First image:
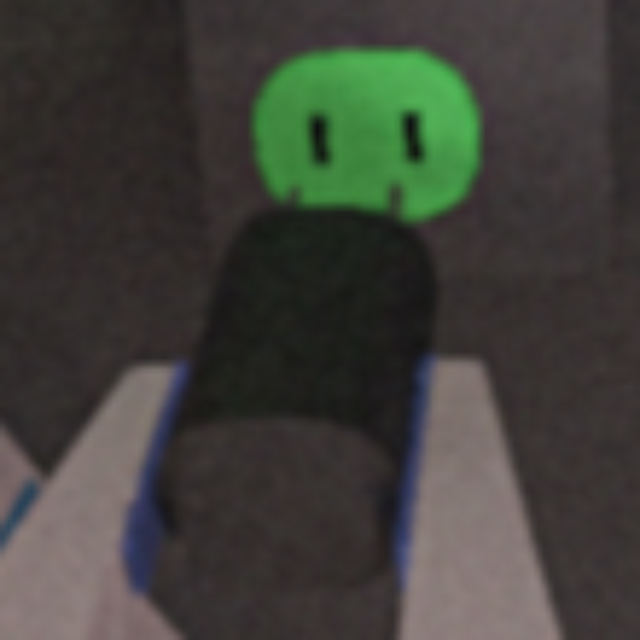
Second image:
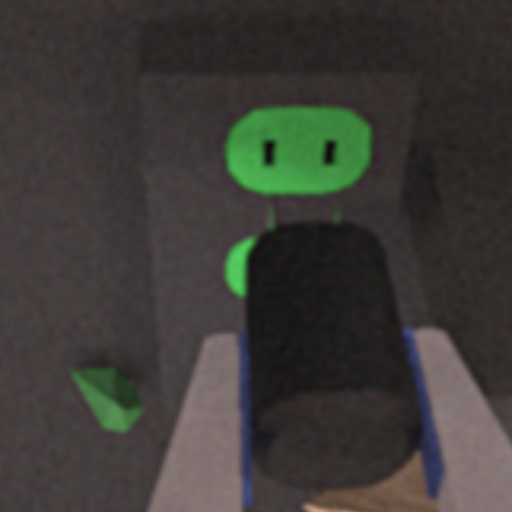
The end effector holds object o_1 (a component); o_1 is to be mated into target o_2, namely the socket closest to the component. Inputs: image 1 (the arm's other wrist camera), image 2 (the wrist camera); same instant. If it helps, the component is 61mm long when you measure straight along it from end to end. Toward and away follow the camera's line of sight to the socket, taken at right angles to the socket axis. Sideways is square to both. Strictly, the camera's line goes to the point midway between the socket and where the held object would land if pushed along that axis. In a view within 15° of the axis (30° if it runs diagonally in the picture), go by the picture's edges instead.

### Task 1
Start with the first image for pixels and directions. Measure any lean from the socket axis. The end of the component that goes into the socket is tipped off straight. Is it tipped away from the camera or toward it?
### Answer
toward
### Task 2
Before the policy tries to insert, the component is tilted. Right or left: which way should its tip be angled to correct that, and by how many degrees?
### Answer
Right, 3.7 degrees
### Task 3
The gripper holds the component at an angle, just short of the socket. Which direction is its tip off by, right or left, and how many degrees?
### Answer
Left, 3.7 degrees
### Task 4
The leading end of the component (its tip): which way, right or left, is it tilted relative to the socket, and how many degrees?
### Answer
Left, 3.7°
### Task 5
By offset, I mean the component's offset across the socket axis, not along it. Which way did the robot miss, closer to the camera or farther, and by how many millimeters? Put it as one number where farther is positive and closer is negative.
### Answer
+2.1 mm
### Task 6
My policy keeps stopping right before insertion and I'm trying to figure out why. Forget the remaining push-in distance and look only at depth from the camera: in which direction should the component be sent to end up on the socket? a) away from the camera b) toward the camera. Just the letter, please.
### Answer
b
